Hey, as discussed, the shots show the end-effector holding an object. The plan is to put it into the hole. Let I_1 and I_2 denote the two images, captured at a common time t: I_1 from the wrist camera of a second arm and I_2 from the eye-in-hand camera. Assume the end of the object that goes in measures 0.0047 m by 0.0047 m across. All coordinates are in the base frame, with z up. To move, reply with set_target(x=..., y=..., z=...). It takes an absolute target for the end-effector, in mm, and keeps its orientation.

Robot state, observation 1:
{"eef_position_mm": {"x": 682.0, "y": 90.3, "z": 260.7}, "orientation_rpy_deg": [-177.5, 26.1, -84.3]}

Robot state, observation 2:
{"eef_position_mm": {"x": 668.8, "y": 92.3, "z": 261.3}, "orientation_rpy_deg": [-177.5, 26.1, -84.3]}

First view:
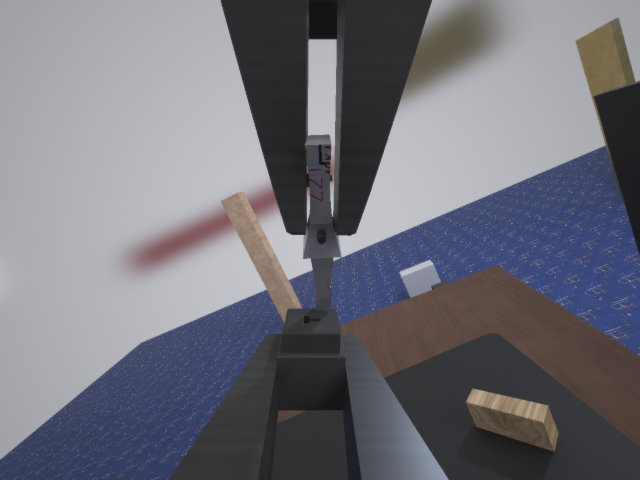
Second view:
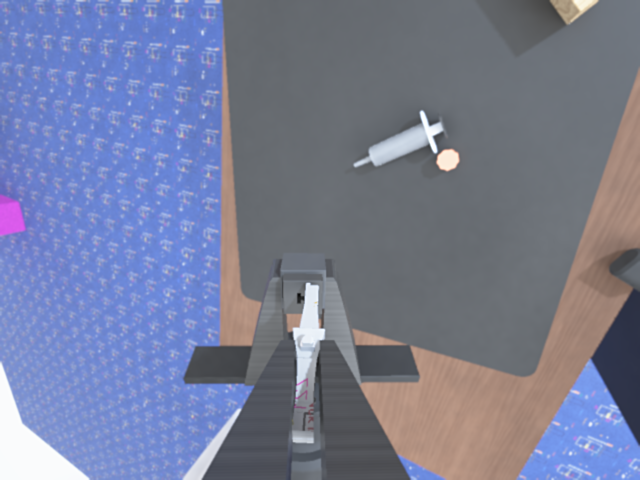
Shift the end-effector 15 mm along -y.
set_target(x=668.8, y=77.3, z=261.3)

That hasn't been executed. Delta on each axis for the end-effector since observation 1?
{"x": -13.2, "y": 2.0, "z": 0.6}

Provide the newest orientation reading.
[-177.5, 26.1, -84.3]
